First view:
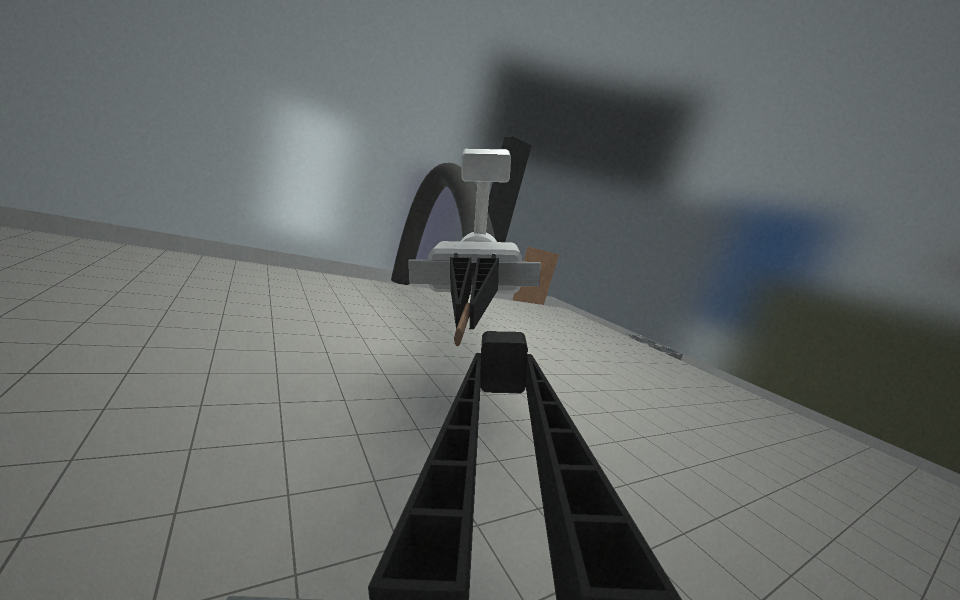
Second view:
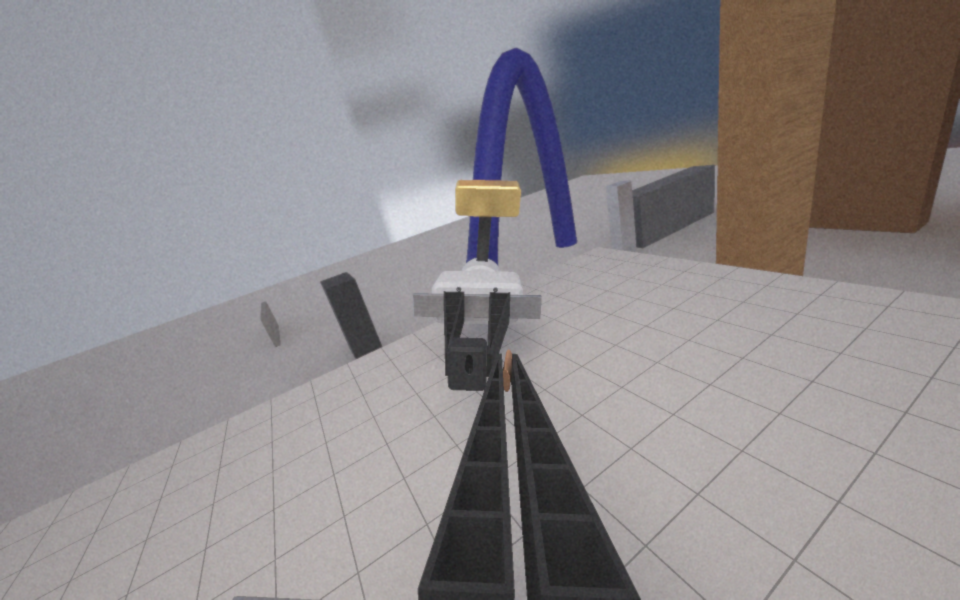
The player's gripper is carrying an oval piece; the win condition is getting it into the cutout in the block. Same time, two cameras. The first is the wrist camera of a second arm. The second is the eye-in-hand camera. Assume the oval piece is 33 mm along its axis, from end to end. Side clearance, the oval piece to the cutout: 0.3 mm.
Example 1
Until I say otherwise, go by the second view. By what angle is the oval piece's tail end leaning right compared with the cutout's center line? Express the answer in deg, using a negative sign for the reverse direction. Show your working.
Tip at (509, 359)
30 mm back along its center line: (506, 378)
If it were straight, that would be at (511, 386)
The difference has a component of 5.9 px left
At about 2.05 px/mm, that's 5.9 / 2.05 = 2.9 mm
Its tail end leans asin(2.9 / 30) = 6° that way, so its tip points right
=> -6
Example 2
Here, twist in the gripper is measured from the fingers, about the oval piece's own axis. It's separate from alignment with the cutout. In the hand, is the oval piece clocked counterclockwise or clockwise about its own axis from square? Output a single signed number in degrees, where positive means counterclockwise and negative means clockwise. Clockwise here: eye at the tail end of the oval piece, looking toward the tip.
6
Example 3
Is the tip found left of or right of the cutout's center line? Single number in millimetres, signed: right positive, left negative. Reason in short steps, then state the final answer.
Tip at (509, 359), cutout at (469, 364)
Gap along the axis ≈ 0.9 mm
Pushed straight in, it lands at (509, 358)
Its miss has a component of 40.0 px right
Scale that way ≈ 1.74 px/mm
Offset = 40.0 / 1.74 = 23.0 mm
=> 23.0
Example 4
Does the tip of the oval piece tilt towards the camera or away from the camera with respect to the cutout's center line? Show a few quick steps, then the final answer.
If it were straight, the oval piece would be seen about 26° from end-on
It's seen about 19° from end-on
Its tail end leans 26 - 19 = 7° towards the camera, so its tip points away from the camera
=> Away
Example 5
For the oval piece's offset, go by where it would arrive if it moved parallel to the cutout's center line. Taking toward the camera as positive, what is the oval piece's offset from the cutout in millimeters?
4.9 mm
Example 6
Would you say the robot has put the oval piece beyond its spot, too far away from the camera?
No
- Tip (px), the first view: (457, 337)
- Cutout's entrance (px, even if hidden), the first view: (500, 347)
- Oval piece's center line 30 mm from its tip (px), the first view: (466, 312)
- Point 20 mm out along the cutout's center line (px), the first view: (499, 332)
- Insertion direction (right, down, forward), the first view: [-0.03, 0.31, -0.95]
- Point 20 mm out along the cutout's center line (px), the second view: (466, 382)
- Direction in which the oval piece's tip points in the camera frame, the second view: [0.13, -0.16, 0.98]
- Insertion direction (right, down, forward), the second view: [0.04, -0.29, 0.96]
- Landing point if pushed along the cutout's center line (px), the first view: (457, 338)
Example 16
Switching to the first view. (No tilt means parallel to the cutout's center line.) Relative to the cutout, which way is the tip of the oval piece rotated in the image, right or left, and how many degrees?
Left, 5 degrees
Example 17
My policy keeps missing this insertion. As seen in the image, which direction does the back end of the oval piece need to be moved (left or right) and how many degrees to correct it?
Left, 5 degrees
